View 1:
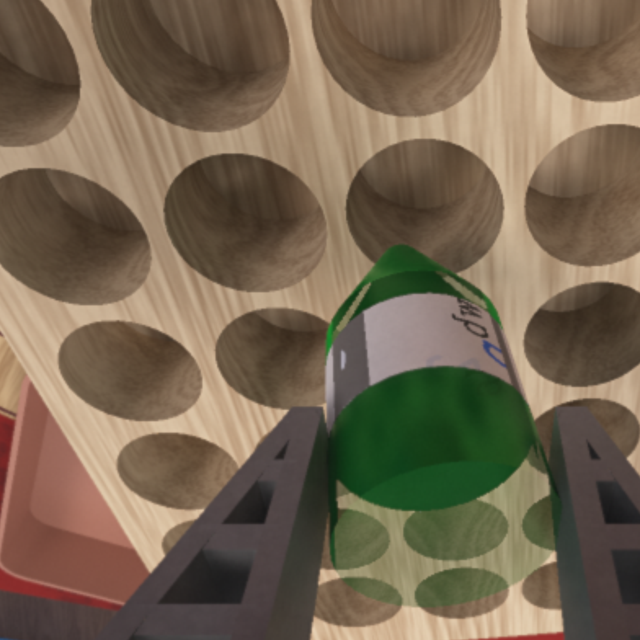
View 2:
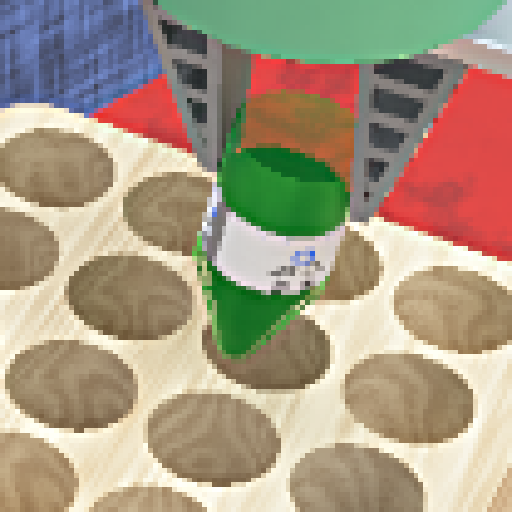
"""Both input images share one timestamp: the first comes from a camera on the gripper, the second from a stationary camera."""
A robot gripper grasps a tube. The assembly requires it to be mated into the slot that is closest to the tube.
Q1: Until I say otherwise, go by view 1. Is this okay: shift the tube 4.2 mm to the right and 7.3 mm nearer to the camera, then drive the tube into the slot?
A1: No. Swing the tube's rear end 6° to the left, pivoting on its tip. Then make that move, and slide it straight in.
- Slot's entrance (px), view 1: (425, 214)
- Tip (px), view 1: (400, 260)
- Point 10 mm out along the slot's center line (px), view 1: (426, 247)
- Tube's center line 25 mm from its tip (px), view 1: (417, 356)
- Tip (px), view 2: (233, 349)
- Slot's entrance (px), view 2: (267, 346)
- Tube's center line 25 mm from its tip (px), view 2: (262, 257)
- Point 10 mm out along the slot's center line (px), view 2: (274, 308)
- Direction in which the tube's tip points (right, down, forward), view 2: [-0.12, 0.72, 0.68]
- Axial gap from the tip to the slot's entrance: 2.5 mm
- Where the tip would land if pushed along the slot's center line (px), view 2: (231, 359)
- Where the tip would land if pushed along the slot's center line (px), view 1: (400, 252)
